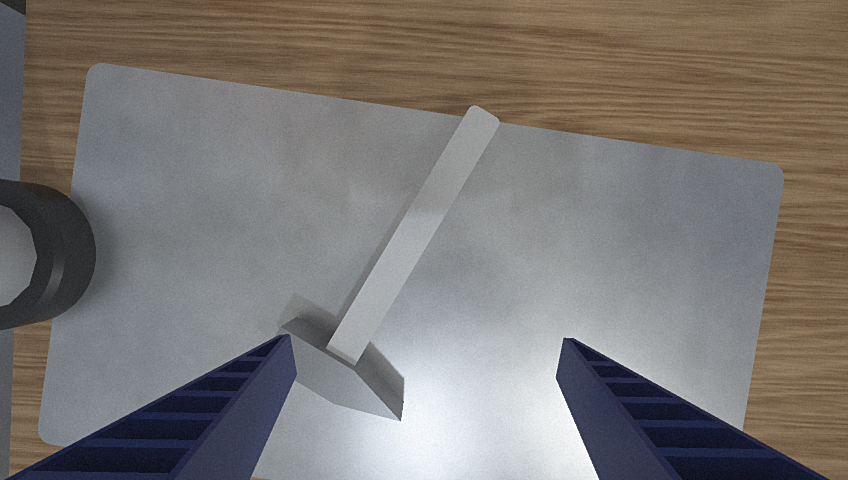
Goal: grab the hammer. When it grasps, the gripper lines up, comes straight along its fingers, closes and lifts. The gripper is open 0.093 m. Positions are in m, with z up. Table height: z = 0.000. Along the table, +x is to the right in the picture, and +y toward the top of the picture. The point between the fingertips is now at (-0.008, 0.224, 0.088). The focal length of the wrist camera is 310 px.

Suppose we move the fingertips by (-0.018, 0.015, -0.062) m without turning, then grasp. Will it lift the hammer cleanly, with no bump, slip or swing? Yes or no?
No

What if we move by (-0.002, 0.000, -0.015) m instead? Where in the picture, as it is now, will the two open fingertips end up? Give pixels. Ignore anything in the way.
(305, 339) and (538, 342)

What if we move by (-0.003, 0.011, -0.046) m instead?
(326, 297) and (513, 299)

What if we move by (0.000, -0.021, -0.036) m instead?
(328, 369) and (526, 372)

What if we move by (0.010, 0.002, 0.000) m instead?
(322, 349) and (588, 352)
